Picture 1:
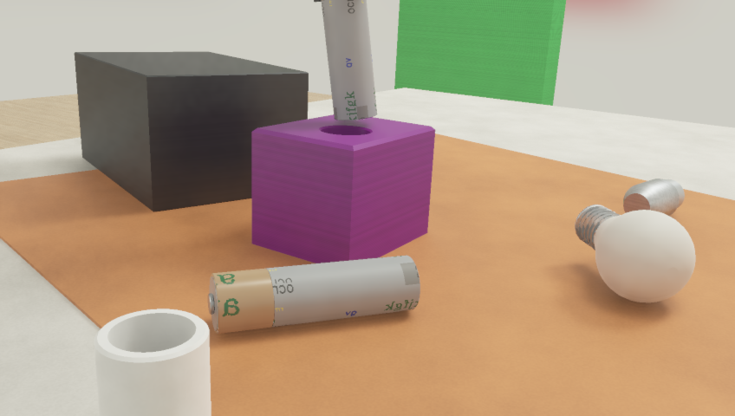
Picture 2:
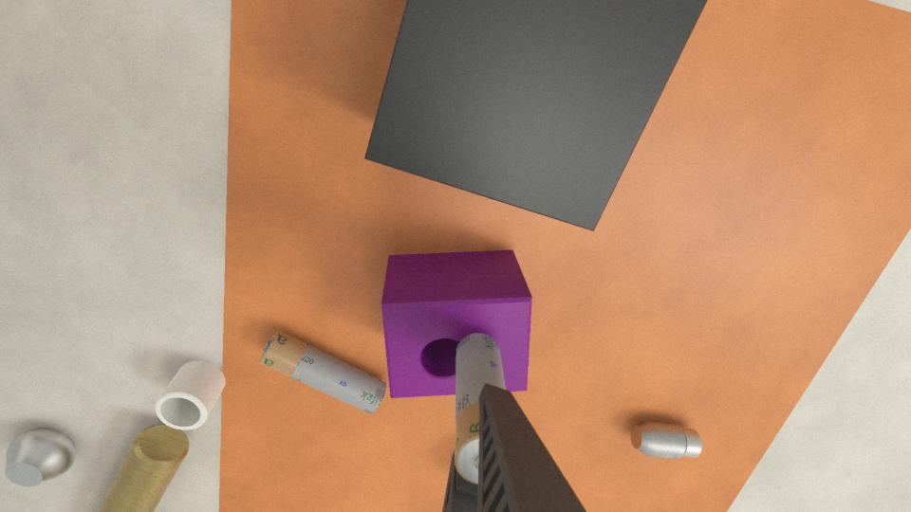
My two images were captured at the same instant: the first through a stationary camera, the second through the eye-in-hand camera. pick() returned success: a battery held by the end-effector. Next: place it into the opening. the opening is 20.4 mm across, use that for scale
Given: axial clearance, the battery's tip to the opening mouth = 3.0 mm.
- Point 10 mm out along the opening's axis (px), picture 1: (346, 105)
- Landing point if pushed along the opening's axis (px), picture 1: (355, 124)
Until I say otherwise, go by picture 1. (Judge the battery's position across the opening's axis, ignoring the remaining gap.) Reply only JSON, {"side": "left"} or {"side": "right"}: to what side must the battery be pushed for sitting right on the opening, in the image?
{"side": "left"}
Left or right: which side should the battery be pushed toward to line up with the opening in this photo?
left
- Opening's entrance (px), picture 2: (444, 359)
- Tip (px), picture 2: (477, 352)
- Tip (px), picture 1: (355, 117)
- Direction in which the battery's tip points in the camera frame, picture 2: [0.01, -0.30, 0.95]
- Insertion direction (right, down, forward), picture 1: [-0.05, 0.96, 0.29]
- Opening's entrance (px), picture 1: (345, 130)
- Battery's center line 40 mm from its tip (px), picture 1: (345, 19)
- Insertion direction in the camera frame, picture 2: [-0.06, -0.42, 0.90]
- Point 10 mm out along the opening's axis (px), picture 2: (445, 374)
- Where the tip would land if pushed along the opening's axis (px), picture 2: (477, 347)
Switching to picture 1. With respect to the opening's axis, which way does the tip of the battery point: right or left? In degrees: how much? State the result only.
Right, 8°
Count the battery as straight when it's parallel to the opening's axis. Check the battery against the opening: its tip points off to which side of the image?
Right
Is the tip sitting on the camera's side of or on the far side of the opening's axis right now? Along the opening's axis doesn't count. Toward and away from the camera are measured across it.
Far side
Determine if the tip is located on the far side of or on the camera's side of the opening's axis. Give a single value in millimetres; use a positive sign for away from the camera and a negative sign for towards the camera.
+14.6
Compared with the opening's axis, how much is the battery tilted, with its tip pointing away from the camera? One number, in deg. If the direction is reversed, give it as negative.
-1
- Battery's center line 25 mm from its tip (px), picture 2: (480, 385)
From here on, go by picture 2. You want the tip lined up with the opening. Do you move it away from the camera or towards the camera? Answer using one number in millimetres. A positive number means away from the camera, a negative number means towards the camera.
+3.8
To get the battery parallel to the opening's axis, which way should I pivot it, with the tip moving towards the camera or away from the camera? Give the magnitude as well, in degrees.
Towards, 8°
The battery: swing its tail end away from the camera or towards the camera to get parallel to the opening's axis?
Away
